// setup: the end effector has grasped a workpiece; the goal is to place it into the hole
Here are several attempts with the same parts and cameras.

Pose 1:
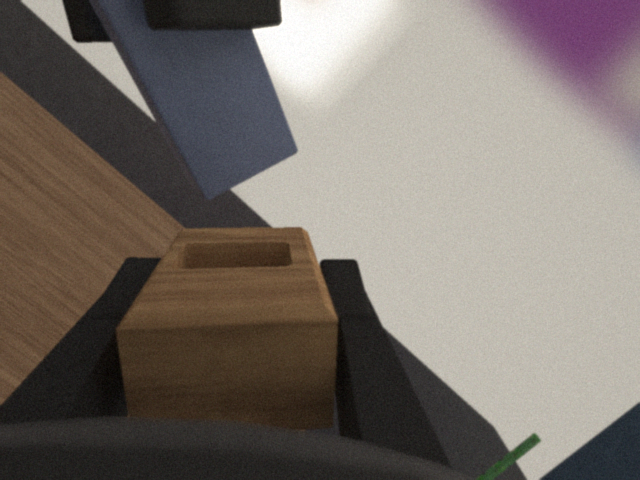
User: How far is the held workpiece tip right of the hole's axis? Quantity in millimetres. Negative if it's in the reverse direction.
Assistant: +2.2
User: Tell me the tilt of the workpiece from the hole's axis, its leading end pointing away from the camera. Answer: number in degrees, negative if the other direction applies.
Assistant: +10
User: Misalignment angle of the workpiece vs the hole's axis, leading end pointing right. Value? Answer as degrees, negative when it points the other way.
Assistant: +22
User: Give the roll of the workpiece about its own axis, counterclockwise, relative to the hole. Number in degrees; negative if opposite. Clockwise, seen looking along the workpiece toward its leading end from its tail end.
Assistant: +21
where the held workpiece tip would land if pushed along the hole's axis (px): (246, 248)
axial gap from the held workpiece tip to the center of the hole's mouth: 14.9 mm

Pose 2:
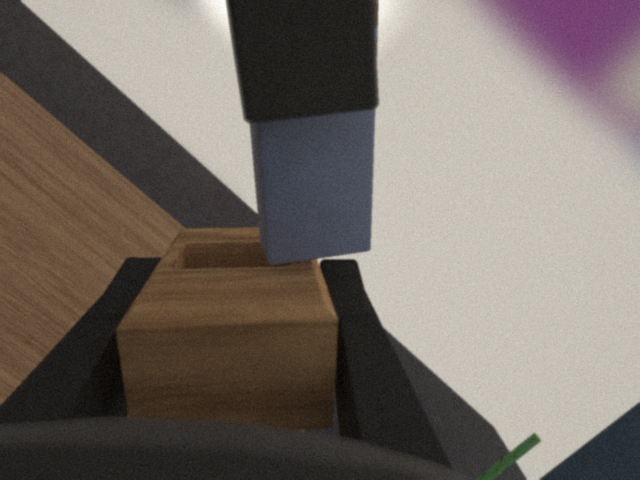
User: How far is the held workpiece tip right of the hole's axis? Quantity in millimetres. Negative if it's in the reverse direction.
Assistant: +14.3
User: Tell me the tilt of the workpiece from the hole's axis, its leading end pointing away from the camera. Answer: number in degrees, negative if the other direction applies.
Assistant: +6
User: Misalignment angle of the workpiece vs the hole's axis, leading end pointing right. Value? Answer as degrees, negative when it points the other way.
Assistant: +3
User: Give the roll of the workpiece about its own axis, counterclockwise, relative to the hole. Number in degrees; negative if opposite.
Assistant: +8
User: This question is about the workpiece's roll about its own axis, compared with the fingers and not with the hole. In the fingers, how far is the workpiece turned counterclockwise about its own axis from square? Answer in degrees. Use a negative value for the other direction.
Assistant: +8
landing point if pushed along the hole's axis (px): (313, 256)
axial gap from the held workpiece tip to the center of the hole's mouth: 2.0 mm

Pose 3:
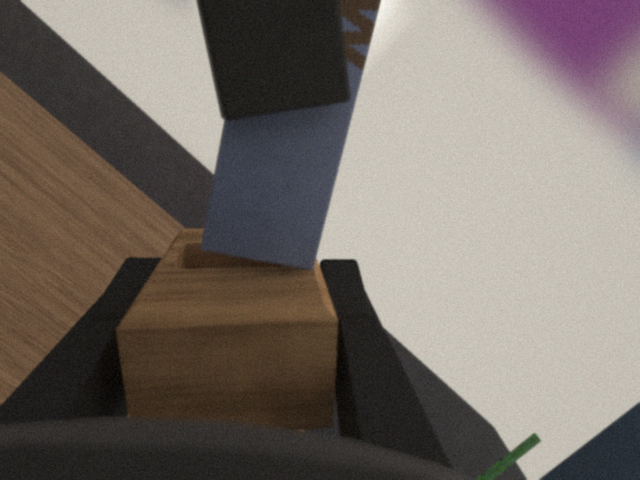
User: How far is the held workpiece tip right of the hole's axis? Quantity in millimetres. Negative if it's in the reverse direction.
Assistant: +3.9
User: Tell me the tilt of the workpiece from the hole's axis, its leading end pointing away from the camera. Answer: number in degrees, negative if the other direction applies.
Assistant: -3
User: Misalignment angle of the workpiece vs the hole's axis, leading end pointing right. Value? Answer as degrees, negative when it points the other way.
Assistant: -13
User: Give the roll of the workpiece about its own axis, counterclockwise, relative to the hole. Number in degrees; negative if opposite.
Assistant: +2
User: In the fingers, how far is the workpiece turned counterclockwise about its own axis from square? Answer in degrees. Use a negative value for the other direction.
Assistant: 0
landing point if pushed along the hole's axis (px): (257, 264)
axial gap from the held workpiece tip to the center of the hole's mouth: 2.4 mm

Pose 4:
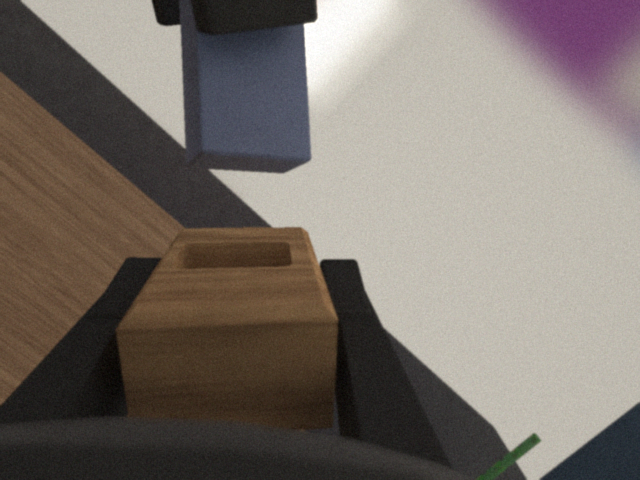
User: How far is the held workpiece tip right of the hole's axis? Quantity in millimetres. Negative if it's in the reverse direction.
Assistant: +2.9
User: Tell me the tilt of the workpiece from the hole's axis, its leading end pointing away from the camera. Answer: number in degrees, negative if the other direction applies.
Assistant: -21
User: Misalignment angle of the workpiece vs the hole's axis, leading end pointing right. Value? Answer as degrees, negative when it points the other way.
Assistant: +1
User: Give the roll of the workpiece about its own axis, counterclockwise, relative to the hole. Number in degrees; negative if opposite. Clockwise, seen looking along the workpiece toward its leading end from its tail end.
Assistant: +23
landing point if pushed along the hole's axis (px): (251, 258)
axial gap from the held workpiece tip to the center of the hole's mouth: 16.7 mm

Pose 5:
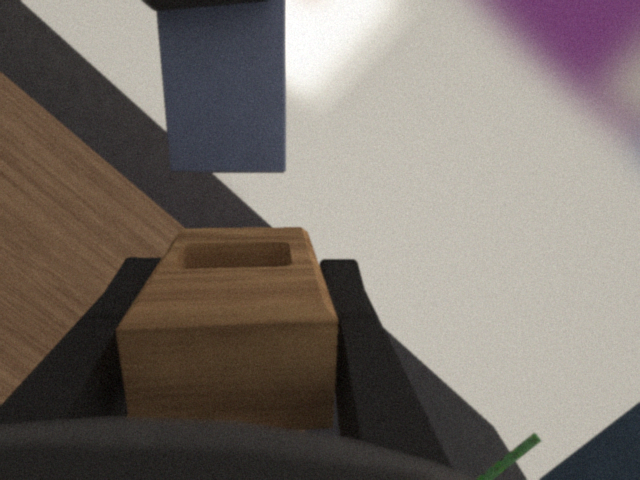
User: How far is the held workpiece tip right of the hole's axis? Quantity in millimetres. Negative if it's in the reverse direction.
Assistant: 0.0
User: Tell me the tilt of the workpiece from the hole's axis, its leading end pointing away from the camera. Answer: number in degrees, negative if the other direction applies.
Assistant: 0
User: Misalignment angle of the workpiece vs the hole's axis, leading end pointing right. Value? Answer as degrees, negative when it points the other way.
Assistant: 0
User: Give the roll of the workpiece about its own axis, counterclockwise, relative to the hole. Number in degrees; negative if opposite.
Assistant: 0
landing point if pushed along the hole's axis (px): (235, 254)
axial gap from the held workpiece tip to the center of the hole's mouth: 15.8 mm

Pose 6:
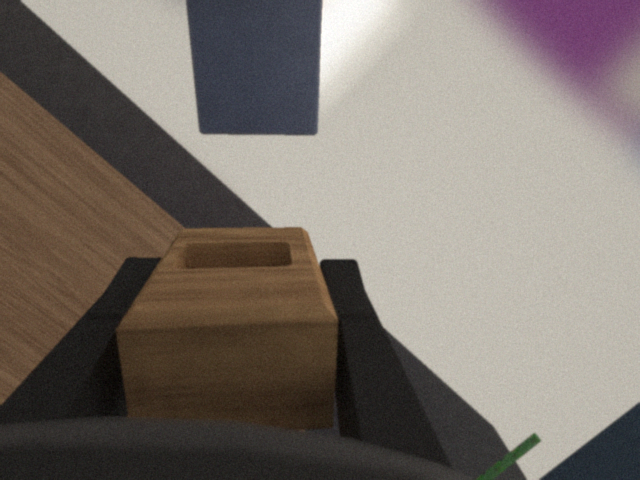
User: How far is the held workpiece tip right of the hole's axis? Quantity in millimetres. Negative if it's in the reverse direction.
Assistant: +4.9
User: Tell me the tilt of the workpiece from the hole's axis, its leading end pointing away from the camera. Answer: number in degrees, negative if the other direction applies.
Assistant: +11
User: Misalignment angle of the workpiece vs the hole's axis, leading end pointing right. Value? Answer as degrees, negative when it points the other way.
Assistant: +1
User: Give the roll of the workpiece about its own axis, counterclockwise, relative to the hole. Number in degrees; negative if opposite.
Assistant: 0
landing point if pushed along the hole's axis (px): (262, 255)
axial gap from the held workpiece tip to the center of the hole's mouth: 22.8 mm

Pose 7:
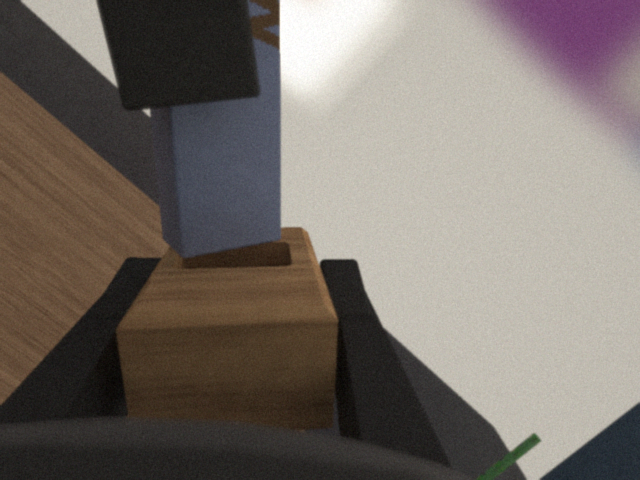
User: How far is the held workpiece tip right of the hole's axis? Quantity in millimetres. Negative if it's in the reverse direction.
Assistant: -2.1
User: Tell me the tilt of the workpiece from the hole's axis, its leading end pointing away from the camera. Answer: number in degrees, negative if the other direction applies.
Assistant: +1
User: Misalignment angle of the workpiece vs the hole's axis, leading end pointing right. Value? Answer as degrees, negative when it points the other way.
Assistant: 0
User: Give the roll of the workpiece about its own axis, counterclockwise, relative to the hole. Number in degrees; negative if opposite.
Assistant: +28
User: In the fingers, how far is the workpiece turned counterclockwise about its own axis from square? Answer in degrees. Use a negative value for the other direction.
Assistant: +28
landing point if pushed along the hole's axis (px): (223, 255)
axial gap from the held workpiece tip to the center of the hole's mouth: 2.8 mm

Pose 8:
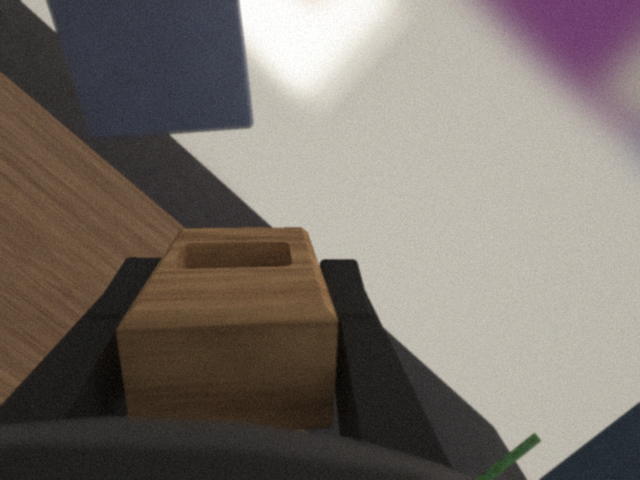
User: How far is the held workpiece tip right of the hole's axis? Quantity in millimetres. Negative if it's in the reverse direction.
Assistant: -6.9
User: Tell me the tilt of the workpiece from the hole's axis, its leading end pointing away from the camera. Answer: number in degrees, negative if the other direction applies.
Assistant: +13
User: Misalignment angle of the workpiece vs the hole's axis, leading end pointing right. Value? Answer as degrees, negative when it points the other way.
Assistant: +6
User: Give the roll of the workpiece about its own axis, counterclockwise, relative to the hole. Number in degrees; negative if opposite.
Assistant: +2
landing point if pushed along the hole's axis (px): (193, 296)
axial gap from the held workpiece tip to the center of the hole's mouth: 24.2 mm
